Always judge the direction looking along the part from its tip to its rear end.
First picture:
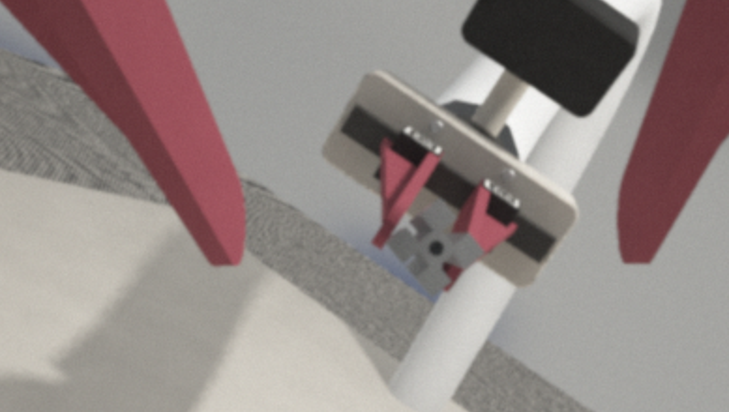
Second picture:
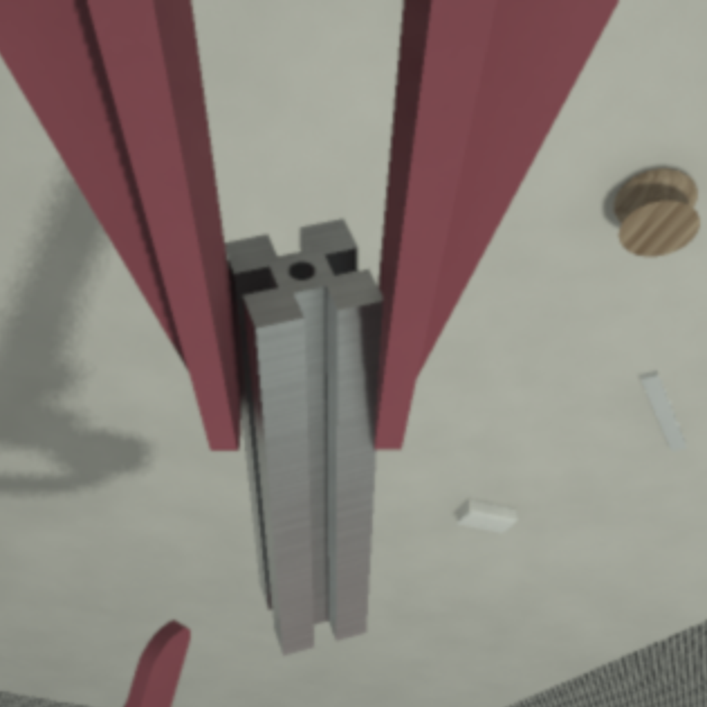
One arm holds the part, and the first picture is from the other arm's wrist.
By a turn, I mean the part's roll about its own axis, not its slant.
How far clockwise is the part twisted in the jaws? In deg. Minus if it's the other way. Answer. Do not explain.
+16.8
